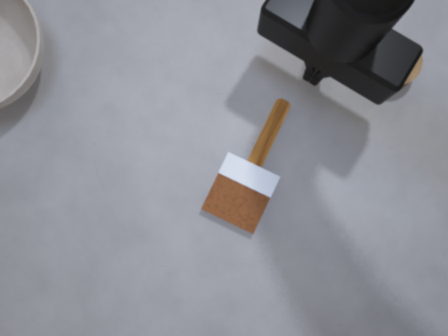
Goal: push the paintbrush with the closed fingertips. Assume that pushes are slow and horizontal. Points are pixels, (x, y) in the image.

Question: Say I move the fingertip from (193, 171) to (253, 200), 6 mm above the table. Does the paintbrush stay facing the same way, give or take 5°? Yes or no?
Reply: No
